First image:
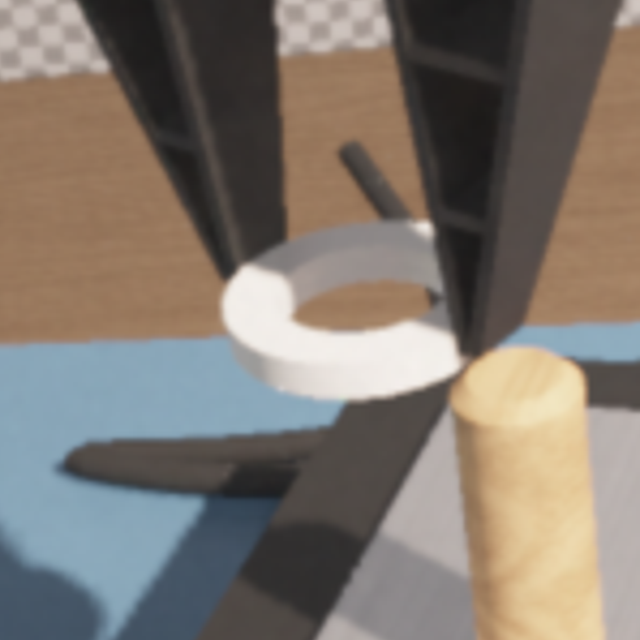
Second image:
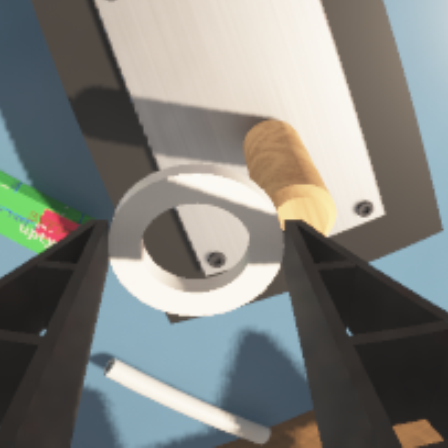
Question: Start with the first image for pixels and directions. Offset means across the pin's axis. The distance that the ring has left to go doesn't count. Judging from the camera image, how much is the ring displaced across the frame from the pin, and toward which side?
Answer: 16.4 mm toward the left
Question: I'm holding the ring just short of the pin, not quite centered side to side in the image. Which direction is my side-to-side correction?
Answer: Rightward.
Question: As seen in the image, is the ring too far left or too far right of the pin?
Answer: Too far left
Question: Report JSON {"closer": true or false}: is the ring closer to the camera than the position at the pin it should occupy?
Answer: {"closer": false}
